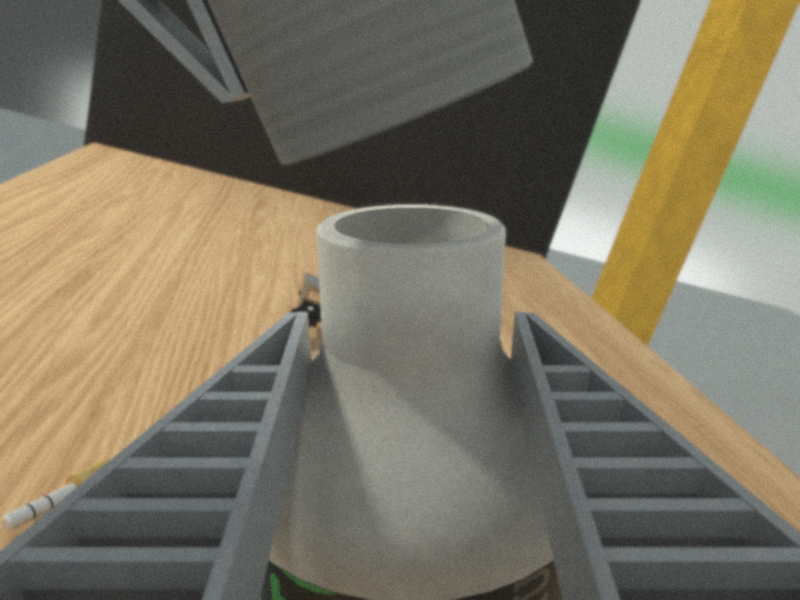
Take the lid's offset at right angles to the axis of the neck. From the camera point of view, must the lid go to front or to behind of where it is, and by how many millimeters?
To behind, 10 mm
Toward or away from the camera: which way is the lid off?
Toward the camera
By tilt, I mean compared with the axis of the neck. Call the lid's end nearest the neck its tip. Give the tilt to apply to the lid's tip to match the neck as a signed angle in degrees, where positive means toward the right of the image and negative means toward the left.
-21.3°
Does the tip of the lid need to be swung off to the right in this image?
No.
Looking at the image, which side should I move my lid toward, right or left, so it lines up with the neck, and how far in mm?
Right, 1 mm
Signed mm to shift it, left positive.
-1 mm
